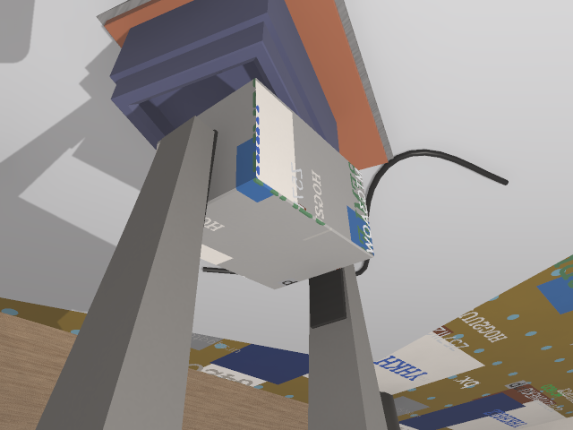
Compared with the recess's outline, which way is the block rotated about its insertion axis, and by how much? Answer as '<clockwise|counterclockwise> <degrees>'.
counterclockwise 15
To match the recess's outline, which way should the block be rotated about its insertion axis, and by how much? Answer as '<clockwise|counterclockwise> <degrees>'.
clockwise 15
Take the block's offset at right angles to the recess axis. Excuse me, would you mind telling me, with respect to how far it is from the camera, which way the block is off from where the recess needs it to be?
Too near the camera
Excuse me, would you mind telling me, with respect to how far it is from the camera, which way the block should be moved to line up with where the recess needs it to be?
Farther from the camera
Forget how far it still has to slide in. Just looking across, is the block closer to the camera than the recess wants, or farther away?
closer
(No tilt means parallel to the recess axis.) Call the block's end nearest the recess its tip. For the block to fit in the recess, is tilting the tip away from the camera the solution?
Yes
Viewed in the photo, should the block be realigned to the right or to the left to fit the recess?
Left
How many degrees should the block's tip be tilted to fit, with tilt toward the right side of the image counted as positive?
3°
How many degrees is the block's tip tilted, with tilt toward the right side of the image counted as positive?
-3°
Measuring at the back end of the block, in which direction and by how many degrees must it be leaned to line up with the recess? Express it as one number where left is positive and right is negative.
+3°
